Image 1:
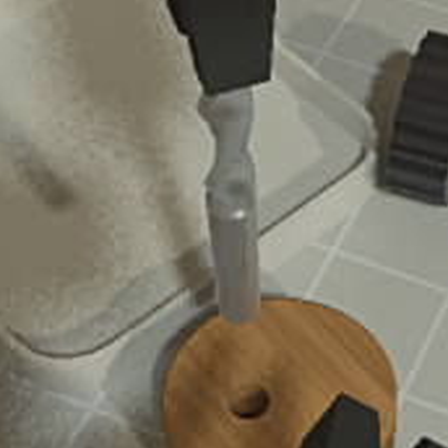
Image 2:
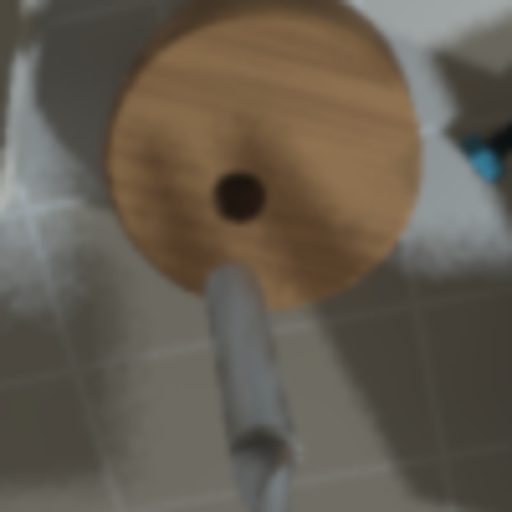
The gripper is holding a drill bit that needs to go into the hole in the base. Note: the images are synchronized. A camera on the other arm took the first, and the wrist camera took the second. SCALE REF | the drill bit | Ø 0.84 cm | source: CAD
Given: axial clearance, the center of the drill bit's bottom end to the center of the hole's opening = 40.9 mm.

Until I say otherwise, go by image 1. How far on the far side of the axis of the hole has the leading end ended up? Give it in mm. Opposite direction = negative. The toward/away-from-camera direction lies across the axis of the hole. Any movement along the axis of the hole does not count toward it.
-1

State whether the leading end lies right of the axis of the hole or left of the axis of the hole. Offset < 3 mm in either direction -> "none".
none

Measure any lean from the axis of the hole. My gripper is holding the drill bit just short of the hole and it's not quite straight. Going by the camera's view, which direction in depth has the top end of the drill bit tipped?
Toward the camera

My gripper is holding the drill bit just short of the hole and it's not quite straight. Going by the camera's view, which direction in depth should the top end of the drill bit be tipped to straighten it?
Away from the camera
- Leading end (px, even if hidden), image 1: [239, 307]
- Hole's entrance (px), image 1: [249, 401]
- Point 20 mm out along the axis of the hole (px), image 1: [242, 356]
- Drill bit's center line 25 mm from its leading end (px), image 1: [234, 249]
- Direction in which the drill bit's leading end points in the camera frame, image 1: [-0.09, 0.41, 0.91]
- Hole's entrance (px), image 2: [238, 197]
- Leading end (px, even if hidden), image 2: [233, 286]
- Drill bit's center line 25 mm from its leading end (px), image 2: [249, 373]
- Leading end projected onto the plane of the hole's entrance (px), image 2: [245, 199]
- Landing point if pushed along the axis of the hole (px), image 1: [252, 404]
